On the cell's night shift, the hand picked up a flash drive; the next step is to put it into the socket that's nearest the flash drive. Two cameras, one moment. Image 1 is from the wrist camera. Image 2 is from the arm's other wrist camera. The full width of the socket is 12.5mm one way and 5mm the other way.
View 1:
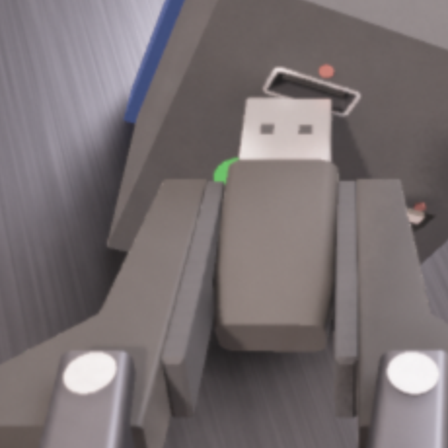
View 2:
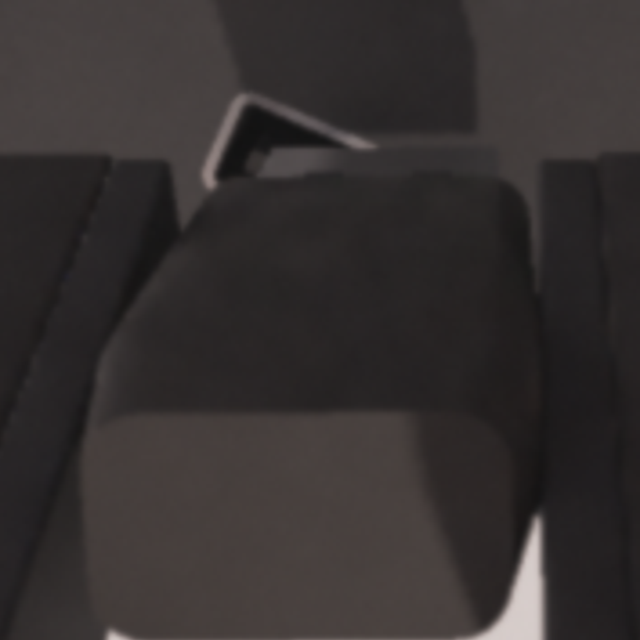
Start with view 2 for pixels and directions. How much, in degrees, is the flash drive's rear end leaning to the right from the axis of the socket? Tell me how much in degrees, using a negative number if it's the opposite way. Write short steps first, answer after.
Tip at x=387, y=187
30 mm back along its center line: x=318, y=453
If it were straight, that would be at x=318, y=453
The difference has a component of 0.0 px to the left
At about 30.59 px/mm, that's 0.0 / 30.59 = 0.0 mm
Its rear end leans asin(0.0 / 30) = 0° that way
Answer: 0
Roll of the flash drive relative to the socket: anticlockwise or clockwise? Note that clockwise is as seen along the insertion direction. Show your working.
Across its tip, its midline runs from x=272, y=188 to x=501, y=186
Matched to the socket, that would run from x=281, y=141 to x=491, y=232
So it's rolled about 25° anticlockwise
Answer: Anticlockwise
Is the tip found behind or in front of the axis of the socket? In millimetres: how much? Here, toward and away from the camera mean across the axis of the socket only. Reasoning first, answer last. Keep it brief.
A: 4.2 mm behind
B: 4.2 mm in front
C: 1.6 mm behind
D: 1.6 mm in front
View 2: tip at x=387, y=187, socket at x=333, y=185
View 1: tip at x=289, y=107, socket at x=311, y=92
Let g be the gap along the axis, d the offset away from view 2's camera, and s the offset to the right in view 2
s ≈ 2.7 mm
In view 2 it looks -0.9 mm out along the axis: 0.31 g + 0.95 d - 0.05 s = -0.9
In view 1 it looks 2.4 mm out along the axis: 0.76 g - 0.63 d - 0.16 s = 2.4
Solving: g = 2.4 mm, d = -1.6 mm
Answer: D
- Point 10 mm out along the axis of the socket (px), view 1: x=308, y=147
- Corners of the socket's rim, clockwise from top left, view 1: x=277, y=69, x=358, y=94, x=343, y=114, x=265, y=90
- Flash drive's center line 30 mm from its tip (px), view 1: x=274, y=299
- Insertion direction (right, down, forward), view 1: [0.01, -0.78, 0.63]
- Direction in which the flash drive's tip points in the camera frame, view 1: [0.01, -0.78, 0.63]
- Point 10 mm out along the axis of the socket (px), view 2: x=310, y=246
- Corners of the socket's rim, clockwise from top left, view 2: x=244, y=98, x=457, y=191, x=420, y=270, x=209, y=179
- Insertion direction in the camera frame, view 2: [-0.01, -0.21, 0.98]
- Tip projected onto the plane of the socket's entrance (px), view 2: x=390, y=174
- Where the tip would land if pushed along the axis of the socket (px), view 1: x=290, y=95
